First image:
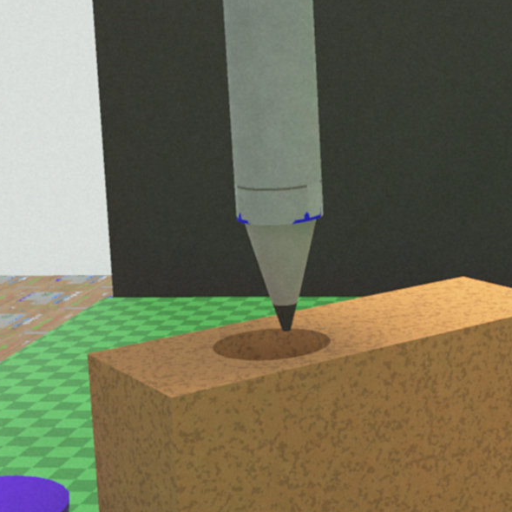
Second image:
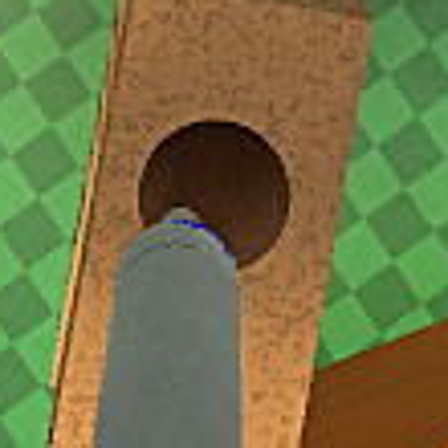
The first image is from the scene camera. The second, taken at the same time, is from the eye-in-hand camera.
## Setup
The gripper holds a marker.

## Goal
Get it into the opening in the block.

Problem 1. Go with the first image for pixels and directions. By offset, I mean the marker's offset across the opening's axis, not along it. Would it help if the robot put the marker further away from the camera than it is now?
Yes
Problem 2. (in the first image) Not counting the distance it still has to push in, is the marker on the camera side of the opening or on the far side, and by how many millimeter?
On the camera side, 3.4 mm.
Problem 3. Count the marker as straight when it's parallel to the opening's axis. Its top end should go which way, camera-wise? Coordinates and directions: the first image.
Away from the camera.
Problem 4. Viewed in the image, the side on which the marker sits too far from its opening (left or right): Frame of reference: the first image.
Right
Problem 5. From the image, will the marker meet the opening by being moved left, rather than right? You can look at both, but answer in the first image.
Yes
